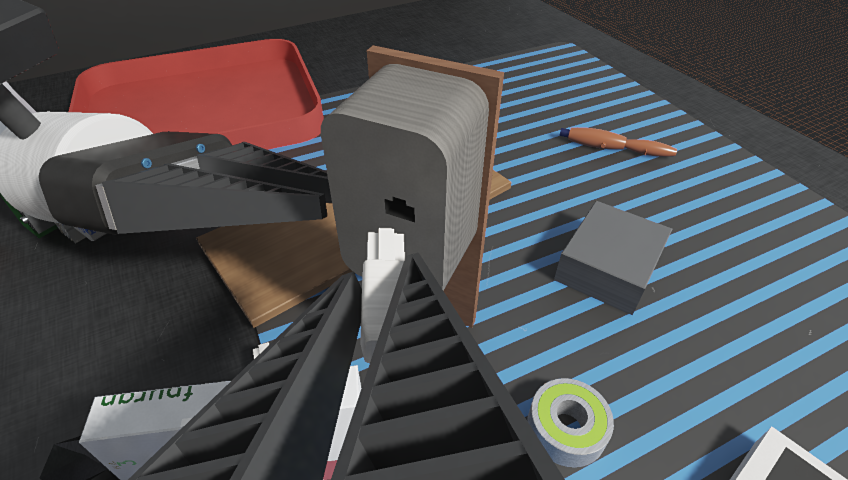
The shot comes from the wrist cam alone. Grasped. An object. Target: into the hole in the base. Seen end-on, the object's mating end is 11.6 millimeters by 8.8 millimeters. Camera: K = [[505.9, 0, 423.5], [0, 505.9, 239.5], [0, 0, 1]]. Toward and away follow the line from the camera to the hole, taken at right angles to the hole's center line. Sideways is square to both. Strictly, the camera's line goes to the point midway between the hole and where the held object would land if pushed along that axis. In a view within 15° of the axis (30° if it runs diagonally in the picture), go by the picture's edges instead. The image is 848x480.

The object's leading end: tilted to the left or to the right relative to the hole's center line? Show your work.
Leading end at (385, 239)
20 mm back along its center line: (385, 285)
If it were straight, that would be at (355, 280)
The difference has a component of 27.7 px to the right
At about 3.22 px/mm, that's 27.7 / 3.22 = 8.6 mm
Its tail end leans asin(8.6 / 20) = 25° that way, so its leading end points to the left
=> Left

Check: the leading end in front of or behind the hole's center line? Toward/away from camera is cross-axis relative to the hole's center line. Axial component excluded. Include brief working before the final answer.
Leading end at (385, 239), hole at (399, 210)
Gap along the axis ≈ 17.6 mm
Pushed straight in, it lands at (408, 208)
Its miss has a component of 6.8 px toward the viewer
Scale that way ≈ 1.84 px/mm
Offset = 6.8 / 1.84 = 3.7 mm
=> In front

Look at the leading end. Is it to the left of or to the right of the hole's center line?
Right

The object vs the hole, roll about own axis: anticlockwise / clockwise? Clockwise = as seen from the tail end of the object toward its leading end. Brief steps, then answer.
Across its leading end, its midline runs from (367, 238) to (402, 240)
Matched to the hole, that would run from (367, 240) to (402, 238)
So it's rolled about 8° clockwise
=> Clockwise
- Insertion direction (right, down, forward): [0.42, -0.64, 0.65]
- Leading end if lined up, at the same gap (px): (376, 241)
